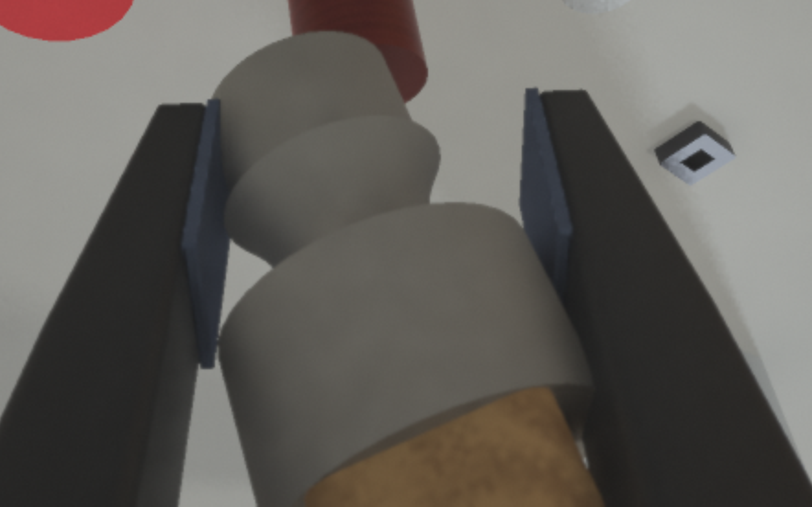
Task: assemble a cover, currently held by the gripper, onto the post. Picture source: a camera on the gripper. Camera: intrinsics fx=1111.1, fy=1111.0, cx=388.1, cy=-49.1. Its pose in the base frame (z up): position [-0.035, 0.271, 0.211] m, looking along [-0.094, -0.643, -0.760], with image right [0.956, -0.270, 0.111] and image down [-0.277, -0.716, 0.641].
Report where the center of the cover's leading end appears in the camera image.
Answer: (298, 94)
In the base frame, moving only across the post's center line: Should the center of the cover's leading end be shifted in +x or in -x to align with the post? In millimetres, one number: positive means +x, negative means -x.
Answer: 6.0
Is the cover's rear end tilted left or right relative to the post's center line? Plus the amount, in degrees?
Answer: right, 11°
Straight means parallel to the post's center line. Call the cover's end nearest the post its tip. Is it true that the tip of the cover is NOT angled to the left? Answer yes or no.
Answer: no
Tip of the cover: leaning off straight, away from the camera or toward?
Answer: Away
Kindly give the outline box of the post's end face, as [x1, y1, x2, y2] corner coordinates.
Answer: [299, 44, 428, 118]
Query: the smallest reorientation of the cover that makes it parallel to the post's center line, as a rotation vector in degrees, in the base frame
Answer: [2, -12, -2]
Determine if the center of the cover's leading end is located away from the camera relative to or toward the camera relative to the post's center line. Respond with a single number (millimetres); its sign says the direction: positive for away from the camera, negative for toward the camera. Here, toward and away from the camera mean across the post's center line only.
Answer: -2.7
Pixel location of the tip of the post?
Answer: (364, 82)
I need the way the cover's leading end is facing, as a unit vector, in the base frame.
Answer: [-0.20, 0.14, -0.97]
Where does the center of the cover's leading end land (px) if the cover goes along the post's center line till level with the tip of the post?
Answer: (296, 78)
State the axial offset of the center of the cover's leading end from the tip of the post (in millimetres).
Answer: 1.9 mm
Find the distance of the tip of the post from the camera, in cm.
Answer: 11.6 cm
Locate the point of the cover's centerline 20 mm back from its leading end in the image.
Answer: (363, 265)
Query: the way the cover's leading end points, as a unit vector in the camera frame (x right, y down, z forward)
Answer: [-0.34, -0.66, 0.67]
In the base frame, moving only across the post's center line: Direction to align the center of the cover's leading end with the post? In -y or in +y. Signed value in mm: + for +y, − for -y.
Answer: -4.0
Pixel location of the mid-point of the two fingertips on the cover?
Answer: (374, 152)
